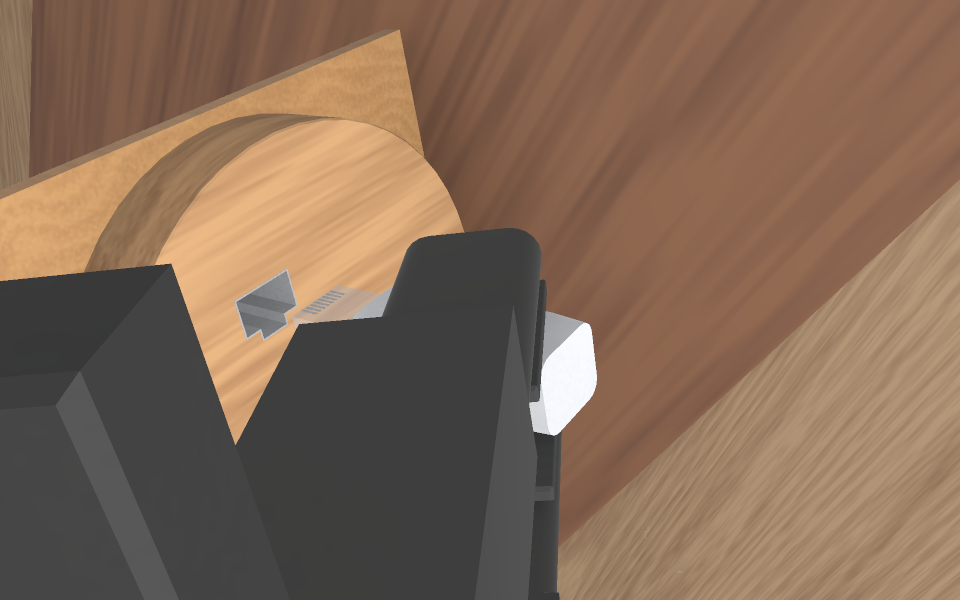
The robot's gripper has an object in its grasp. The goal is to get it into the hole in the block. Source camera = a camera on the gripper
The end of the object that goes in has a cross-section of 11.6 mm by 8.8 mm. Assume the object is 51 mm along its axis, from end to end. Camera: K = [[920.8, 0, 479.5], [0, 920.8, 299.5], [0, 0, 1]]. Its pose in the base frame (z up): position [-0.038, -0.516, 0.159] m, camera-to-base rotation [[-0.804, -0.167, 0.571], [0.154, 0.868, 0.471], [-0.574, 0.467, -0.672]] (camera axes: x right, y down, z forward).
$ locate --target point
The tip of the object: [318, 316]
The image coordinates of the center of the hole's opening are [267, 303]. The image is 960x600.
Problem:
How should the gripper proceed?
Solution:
It's lined up and straight, so guide it straight in.

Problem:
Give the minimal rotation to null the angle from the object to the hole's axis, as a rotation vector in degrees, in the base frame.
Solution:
[0, 0, 0]

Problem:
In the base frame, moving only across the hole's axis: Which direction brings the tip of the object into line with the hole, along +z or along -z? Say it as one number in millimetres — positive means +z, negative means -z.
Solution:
0.0

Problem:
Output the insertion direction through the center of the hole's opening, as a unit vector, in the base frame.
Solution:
[1.00, 0.00, 0.00]

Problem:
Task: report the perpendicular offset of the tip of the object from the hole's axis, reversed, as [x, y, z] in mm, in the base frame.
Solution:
[0.0, 0.0, 0.0]
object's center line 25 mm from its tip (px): [430, 344]
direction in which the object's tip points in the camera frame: [-0.81, -0.16, 0.57]

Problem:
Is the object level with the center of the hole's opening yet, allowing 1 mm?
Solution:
no
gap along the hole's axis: 13.4 mm
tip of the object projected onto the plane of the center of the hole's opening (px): [267, 303]
